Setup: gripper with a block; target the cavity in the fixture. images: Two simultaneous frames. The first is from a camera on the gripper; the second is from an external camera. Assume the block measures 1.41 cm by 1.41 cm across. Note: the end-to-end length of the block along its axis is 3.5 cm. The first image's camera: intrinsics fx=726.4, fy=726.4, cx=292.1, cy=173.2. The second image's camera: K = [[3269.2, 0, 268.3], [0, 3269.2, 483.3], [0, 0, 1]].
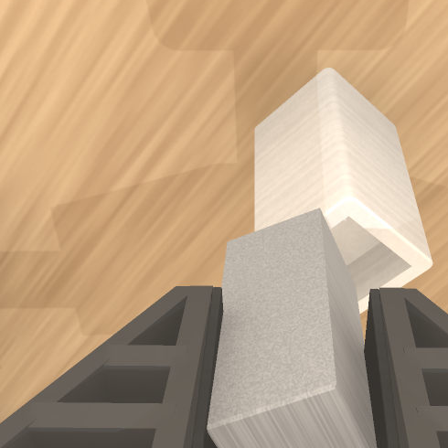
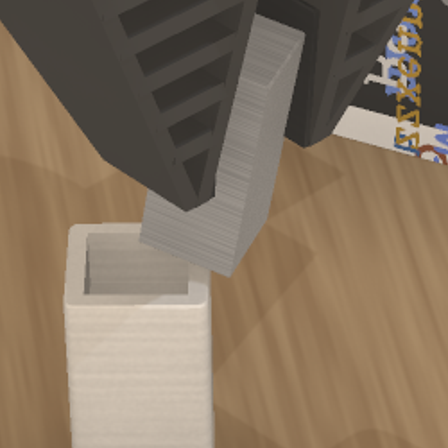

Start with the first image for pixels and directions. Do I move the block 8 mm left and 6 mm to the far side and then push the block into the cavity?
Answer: Not yet. That move goes the wrong way. Tilt the block's back end 12° to the far side, pivoting on its leading end. Roll it 22° counterclockwise, as seen from its back end. Move the block 8 mm right and 6 mm to the far side. Then push it straight in.

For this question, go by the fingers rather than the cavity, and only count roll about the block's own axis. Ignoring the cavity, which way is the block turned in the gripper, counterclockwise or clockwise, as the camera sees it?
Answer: It's turned counterclockwise in the gripper.

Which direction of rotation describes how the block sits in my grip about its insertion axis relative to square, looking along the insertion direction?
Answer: Counterclockwise

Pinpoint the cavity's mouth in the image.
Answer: (344, 267)

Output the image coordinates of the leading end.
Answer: (292, 262)

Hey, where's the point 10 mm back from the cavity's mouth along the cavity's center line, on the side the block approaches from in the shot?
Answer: (351, 317)

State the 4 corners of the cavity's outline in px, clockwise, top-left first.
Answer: (276, 268), (348, 216), (411, 266), (340, 313)

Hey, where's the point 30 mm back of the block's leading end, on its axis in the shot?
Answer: (295, 416)

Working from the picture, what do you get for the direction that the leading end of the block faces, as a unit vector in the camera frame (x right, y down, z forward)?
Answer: [-0.01, -0.44, 0.90]

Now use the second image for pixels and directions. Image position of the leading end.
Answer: (203, 232)

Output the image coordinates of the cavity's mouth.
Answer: (137, 263)

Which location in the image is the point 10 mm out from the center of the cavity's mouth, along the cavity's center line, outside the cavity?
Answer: (134, 206)

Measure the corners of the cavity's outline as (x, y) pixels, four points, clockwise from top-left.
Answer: (87, 233), (189, 232), (188, 294), (83, 295)

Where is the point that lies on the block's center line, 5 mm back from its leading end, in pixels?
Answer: (208, 206)

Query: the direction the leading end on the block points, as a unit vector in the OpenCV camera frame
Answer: [-0.16, 0.67, 0.72]

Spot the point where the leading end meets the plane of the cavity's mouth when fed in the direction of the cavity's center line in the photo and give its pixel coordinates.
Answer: (203, 253)

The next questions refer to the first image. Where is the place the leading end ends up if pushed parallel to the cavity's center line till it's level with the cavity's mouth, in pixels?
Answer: (291, 243)

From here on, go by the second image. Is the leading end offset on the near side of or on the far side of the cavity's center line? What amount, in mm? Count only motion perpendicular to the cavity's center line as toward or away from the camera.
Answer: Far side, 2 mm

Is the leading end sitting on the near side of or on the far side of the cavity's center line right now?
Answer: Far side
